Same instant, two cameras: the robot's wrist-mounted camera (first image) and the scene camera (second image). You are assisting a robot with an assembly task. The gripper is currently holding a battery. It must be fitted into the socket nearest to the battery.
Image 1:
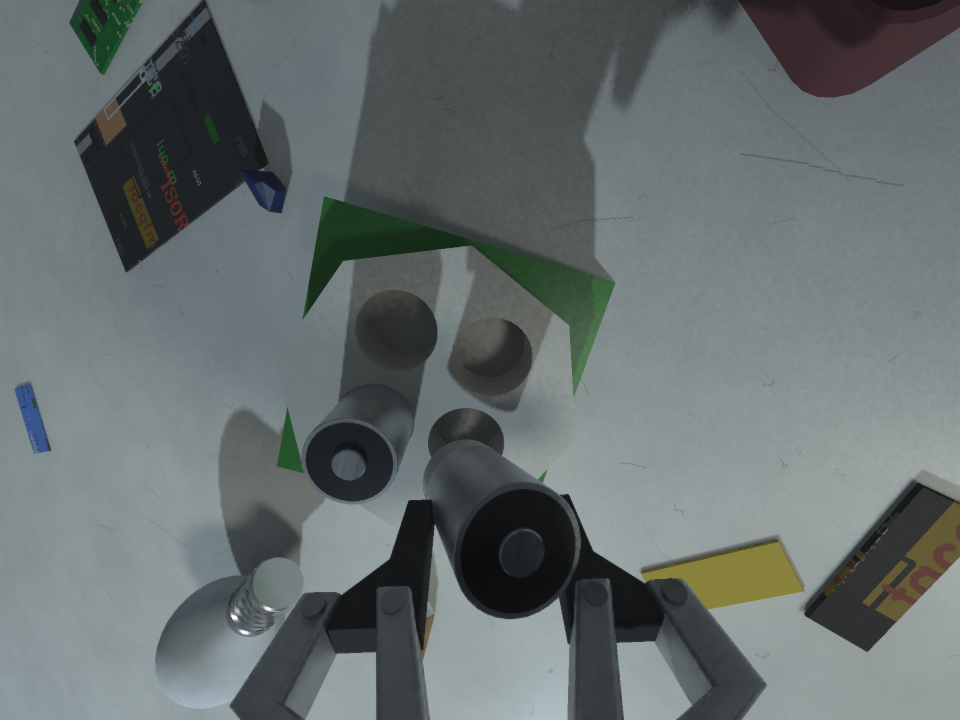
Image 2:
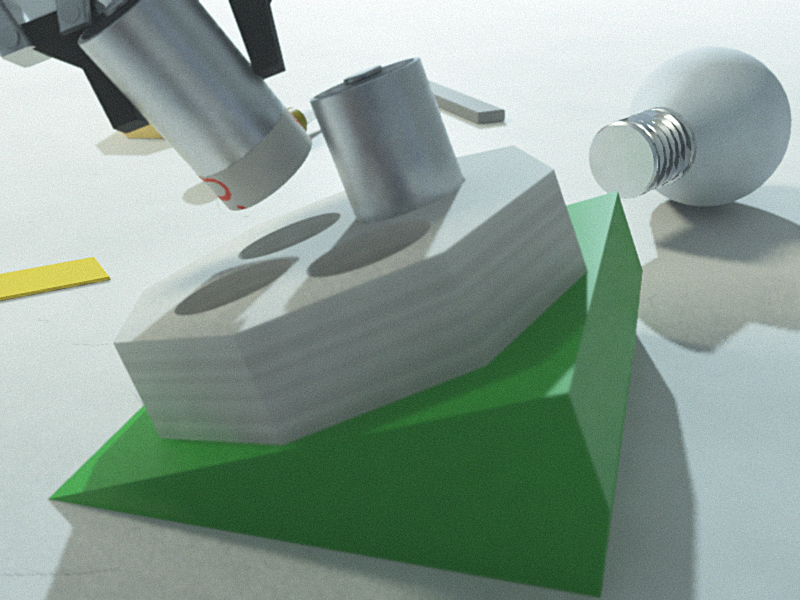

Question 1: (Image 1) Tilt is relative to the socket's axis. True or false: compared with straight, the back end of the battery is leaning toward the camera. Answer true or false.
true

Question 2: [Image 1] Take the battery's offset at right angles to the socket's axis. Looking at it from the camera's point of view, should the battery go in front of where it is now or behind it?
front

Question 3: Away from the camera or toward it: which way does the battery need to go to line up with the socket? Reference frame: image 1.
toward

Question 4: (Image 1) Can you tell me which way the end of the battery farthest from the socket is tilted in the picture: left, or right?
Right

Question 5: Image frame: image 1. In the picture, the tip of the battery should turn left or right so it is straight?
right

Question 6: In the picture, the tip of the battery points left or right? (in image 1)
left
